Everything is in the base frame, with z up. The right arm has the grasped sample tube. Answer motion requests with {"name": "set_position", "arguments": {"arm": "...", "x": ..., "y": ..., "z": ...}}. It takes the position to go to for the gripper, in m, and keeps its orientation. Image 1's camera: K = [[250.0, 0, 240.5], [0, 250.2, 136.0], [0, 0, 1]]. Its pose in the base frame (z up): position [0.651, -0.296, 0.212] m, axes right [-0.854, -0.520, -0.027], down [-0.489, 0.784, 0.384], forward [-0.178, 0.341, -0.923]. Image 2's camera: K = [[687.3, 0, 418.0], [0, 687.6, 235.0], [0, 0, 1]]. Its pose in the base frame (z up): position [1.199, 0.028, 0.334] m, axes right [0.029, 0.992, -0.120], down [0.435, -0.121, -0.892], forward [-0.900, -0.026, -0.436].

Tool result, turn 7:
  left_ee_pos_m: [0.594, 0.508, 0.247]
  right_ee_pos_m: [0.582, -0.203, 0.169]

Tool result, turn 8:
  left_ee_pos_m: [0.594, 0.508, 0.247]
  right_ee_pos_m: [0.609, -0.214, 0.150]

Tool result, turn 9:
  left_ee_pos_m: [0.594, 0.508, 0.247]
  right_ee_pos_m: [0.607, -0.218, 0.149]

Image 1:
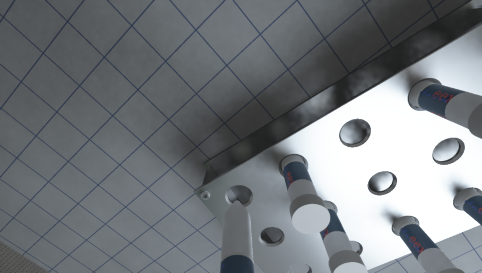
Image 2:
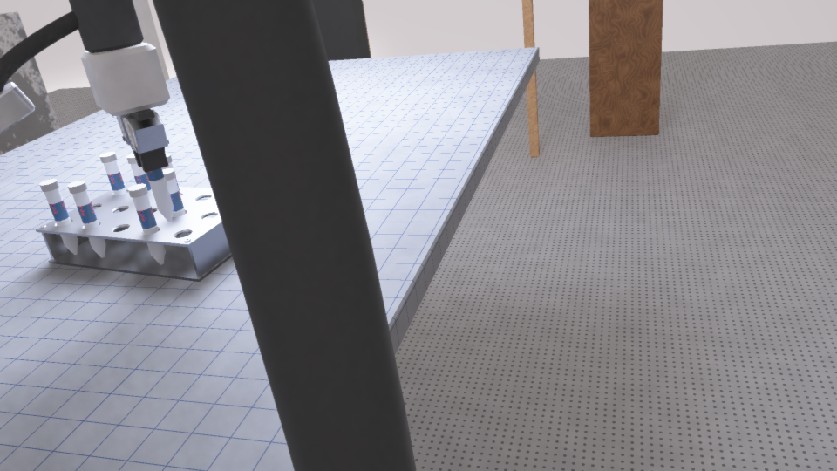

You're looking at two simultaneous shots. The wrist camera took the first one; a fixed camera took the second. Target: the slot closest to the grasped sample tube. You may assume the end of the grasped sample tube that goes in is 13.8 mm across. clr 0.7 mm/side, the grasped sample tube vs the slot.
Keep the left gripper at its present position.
{"name": "set_position", "arguments": {"arm": "left", "x": 0.594, "y": 0.508, "z": 0.247}}
